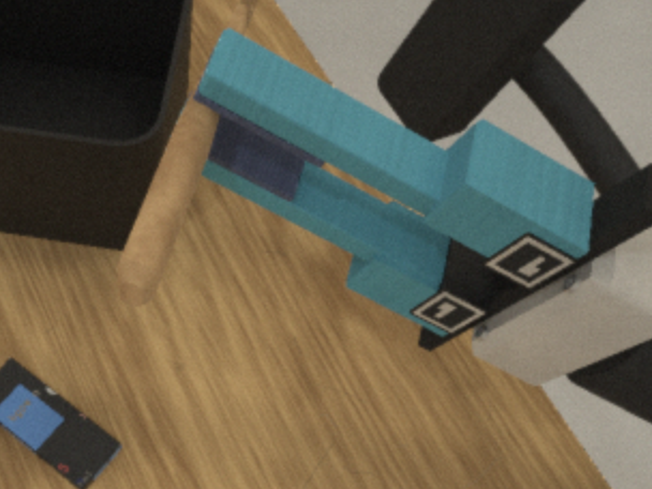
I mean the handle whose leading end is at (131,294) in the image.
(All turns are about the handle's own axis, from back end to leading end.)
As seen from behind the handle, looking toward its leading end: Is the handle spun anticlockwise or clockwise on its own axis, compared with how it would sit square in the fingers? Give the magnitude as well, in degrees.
clockwise, 18°
